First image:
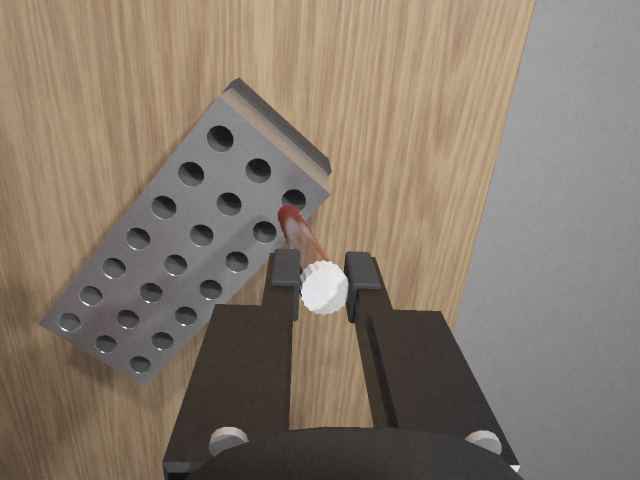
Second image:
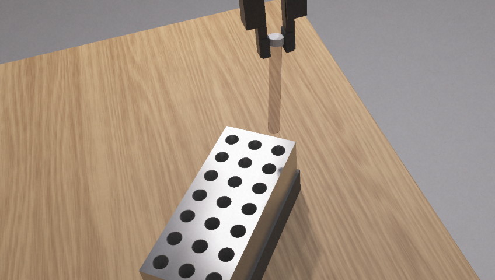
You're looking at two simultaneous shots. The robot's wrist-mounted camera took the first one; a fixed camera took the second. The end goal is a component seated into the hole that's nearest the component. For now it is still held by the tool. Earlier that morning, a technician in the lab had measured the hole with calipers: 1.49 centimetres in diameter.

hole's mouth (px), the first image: (293, 201)
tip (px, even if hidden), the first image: (288, 215)
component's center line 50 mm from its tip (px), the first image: (301, 241)
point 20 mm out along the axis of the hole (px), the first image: (293, 213)
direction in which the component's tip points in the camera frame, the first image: [-0.18, -0.27, 0.95]
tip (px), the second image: (273, 130)
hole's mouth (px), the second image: (278, 150)
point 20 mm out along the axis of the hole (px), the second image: (277, 137)
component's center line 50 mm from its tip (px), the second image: (274, 88)
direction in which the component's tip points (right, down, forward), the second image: [0.01, 0.81, 0.58]
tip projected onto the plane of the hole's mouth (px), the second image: (275, 149)
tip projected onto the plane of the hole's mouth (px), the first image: (289, 197)
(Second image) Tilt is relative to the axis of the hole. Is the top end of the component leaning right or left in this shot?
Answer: Right.
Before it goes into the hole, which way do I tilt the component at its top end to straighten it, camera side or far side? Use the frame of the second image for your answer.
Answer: Camera side
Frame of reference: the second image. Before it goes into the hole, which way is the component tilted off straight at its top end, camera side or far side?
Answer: Far side
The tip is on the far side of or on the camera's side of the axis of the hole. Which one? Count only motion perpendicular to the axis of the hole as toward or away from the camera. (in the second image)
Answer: far side
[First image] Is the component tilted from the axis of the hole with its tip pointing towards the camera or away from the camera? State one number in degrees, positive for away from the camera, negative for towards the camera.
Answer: +9.2
